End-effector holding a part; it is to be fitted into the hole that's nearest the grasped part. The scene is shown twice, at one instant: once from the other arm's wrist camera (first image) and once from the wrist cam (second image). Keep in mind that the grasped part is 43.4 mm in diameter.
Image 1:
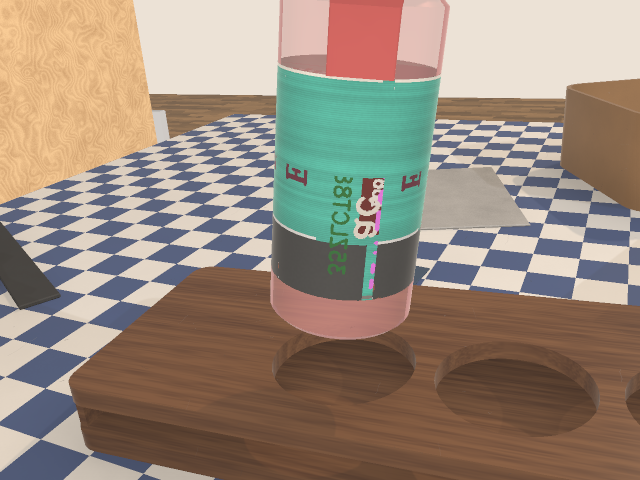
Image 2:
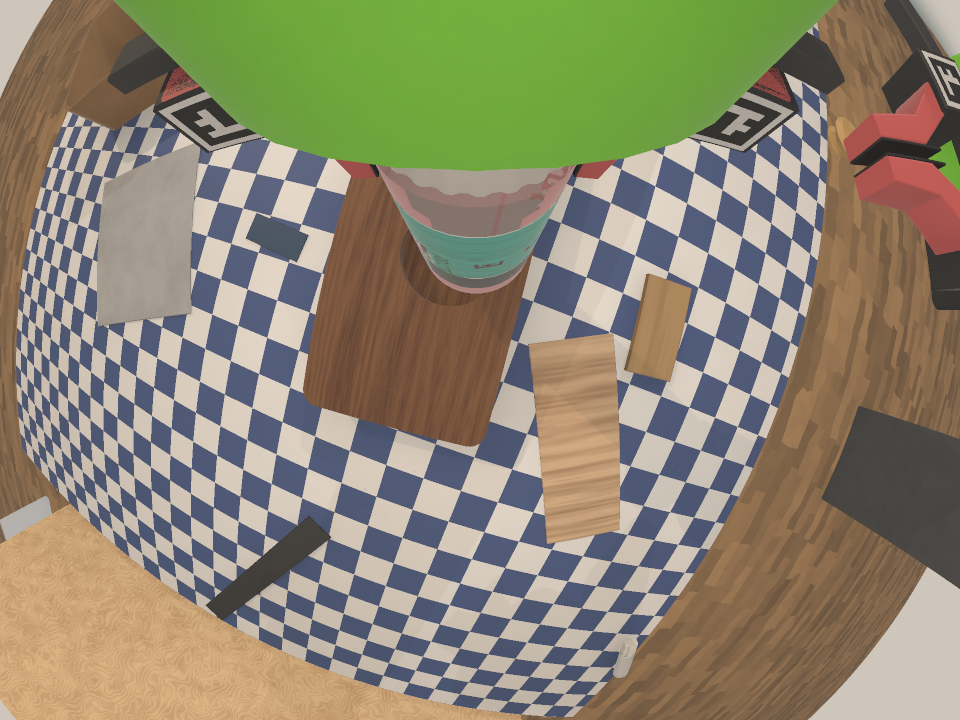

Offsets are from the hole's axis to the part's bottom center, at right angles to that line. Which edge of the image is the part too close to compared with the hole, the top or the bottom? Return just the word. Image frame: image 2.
top

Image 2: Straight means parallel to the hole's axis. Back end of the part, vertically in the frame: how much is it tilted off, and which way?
7°, up

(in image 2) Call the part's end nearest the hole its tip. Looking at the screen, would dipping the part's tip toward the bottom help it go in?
No
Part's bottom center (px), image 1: (339, 305)
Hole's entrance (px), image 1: (343, 360)
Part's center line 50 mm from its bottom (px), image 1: (352, 149)
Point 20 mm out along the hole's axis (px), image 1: (340, 309)
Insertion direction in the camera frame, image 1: [0.07, 0.92, 0.38]
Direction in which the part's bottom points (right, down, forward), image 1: [-0.06, 0.92, 0.39]
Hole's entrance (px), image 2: (451, 254)
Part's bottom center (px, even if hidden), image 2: (476, 242)
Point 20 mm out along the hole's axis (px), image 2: (448, 248)
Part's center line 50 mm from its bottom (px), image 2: (476, 190)
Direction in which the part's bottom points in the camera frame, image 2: [0.00, 0.00, 1.00]
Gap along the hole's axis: 28.3 mm
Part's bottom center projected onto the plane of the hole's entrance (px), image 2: (476, 252)
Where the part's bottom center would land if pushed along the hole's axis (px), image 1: (344, 380)
